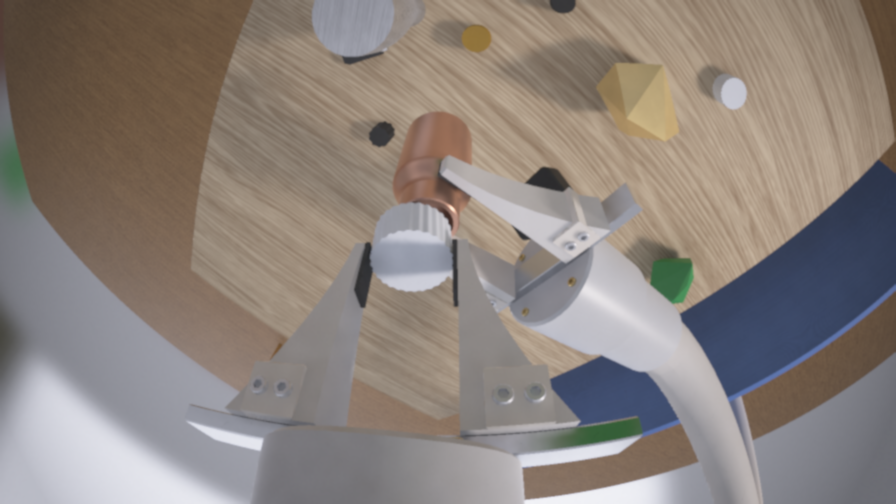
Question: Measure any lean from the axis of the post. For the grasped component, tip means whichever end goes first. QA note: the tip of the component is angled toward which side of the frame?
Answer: Left
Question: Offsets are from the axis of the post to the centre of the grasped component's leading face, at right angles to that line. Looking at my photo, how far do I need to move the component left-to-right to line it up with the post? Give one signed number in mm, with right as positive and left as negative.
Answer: +5.5 mm
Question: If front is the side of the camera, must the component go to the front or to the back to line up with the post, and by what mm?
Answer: To the front, 1.6 mm.
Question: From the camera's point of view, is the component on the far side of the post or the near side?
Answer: The far side
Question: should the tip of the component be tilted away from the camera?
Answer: no
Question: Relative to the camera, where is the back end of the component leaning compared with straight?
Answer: Toward the camera
